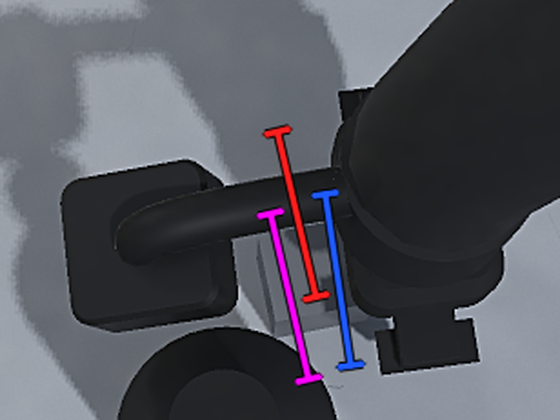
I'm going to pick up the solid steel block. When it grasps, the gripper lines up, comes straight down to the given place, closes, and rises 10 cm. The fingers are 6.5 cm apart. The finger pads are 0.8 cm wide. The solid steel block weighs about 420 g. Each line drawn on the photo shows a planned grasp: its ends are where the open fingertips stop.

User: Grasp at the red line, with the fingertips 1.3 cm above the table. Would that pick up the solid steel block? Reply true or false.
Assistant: false
